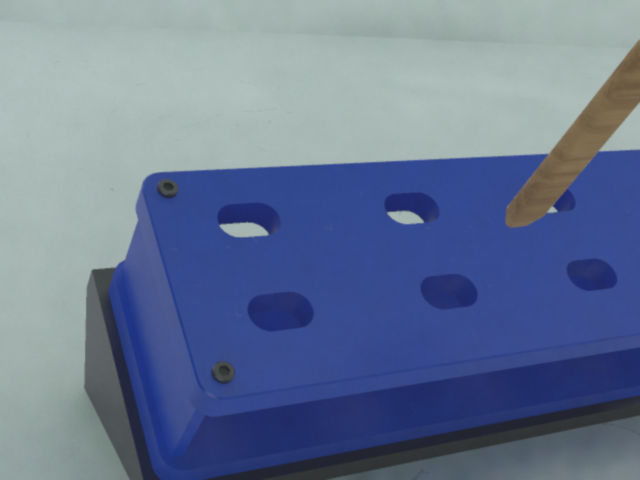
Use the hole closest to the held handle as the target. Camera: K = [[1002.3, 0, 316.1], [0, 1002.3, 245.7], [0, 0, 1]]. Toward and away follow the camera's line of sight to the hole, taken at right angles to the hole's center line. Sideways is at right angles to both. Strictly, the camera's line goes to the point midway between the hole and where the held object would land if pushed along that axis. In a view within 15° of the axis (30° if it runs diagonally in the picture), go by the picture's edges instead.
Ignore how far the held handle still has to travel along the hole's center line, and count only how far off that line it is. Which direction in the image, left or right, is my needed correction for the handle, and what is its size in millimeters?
Left, 2.0 mm

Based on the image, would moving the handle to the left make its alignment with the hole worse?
No

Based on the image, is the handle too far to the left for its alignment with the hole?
No

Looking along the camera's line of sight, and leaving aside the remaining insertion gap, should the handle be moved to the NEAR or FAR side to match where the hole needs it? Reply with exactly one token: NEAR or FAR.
NEAR

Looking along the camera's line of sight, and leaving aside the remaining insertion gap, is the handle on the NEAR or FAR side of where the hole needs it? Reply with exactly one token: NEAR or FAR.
FAR

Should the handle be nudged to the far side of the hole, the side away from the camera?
No
